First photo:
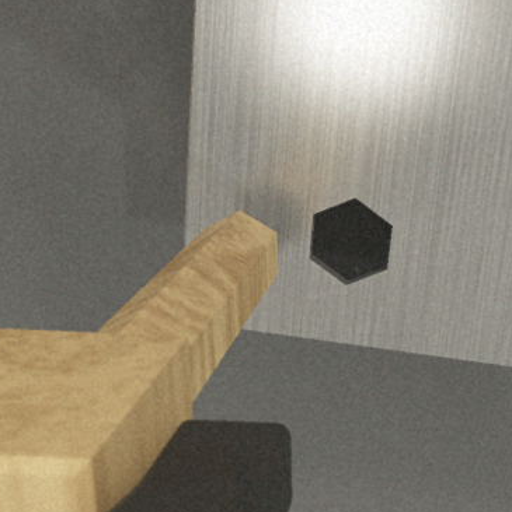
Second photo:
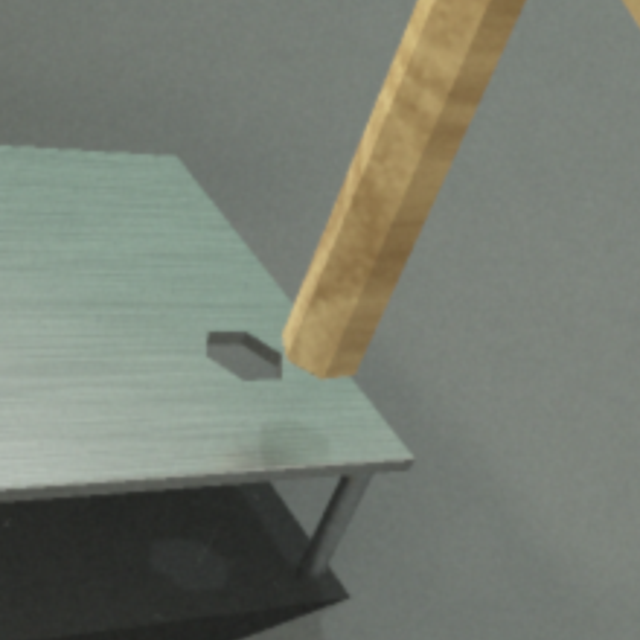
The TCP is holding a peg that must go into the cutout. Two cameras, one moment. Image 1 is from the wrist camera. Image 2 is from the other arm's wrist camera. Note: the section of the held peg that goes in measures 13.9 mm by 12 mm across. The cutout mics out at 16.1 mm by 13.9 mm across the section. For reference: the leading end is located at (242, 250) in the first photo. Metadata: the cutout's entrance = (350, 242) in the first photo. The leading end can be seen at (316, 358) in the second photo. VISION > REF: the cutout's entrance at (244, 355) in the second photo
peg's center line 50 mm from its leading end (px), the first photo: (151, 358)
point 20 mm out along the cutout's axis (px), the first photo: (335, 274)
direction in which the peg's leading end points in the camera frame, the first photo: [0.01, -0.36, 0.93]
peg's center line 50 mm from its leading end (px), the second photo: (441, 68)
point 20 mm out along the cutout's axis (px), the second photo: (283, 256)
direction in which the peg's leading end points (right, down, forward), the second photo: [-0.32, 0.66, 0.68]
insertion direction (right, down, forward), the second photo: [-0.32, 0.67, 0.68]
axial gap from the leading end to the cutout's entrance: 11.6 mm
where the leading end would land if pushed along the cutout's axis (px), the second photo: (292, 414)
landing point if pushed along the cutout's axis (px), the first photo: (256, 233)

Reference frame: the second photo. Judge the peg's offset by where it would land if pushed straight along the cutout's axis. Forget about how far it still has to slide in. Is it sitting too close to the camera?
Yes

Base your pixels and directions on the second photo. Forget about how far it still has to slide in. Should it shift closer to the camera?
No

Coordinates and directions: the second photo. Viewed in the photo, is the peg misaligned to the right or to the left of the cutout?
Right

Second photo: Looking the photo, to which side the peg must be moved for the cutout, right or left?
Left

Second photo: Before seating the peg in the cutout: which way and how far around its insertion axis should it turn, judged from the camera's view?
clockwise 5.9°

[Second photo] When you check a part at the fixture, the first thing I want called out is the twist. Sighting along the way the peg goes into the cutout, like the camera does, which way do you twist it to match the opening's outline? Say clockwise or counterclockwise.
clockwise

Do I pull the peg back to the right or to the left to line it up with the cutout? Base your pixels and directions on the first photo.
right

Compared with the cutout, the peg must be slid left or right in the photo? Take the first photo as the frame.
Right
